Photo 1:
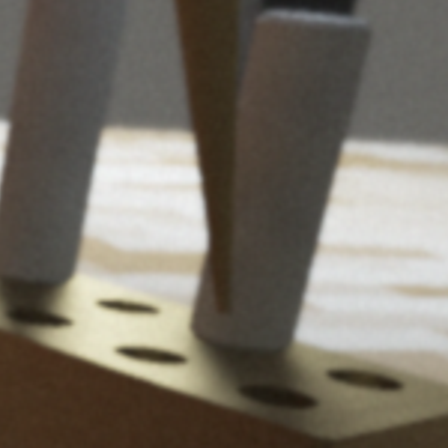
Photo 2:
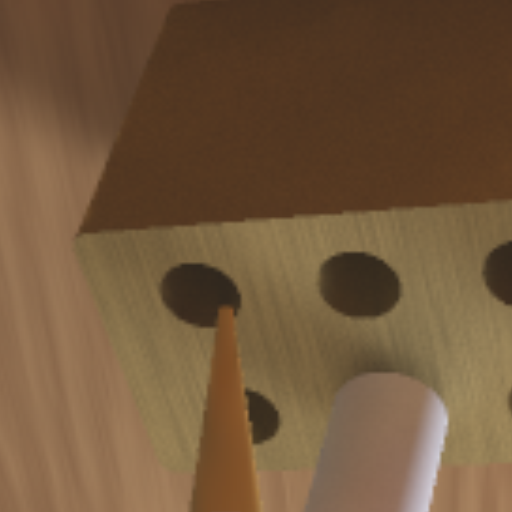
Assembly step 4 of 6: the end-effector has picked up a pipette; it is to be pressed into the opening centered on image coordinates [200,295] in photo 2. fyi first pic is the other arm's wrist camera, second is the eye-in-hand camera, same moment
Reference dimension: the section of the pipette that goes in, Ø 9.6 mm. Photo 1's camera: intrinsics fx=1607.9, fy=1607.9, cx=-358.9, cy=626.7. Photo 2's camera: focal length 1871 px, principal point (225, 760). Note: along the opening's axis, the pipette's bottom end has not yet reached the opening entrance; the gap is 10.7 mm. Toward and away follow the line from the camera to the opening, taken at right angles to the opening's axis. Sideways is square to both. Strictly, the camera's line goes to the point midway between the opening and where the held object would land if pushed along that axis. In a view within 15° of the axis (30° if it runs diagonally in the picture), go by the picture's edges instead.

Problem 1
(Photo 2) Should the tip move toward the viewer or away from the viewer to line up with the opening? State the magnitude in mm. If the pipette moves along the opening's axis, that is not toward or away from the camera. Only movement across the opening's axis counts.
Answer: 8.9 mm away
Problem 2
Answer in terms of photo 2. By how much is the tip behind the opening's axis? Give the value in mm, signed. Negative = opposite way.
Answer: -8.9
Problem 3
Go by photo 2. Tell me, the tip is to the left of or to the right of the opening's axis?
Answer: Right
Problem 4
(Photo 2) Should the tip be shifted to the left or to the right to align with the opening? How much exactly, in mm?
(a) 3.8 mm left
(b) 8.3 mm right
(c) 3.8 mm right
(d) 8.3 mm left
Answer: a
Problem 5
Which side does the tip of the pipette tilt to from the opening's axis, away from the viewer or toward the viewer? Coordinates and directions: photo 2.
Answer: Away
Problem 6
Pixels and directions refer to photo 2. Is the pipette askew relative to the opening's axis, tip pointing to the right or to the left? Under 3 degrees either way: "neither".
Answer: Left
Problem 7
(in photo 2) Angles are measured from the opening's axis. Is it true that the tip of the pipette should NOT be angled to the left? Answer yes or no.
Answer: yes
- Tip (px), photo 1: (223, 312)
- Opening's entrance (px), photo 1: (277, 396)
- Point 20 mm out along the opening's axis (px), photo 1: (313, 255)
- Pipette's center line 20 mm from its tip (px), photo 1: (216, 166)
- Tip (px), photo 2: (225, 312)
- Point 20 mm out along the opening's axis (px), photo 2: (164, 399)
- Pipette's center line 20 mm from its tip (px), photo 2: (225, 404)
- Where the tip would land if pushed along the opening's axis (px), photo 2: (243, 257)
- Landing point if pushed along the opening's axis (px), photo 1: (206, 385)
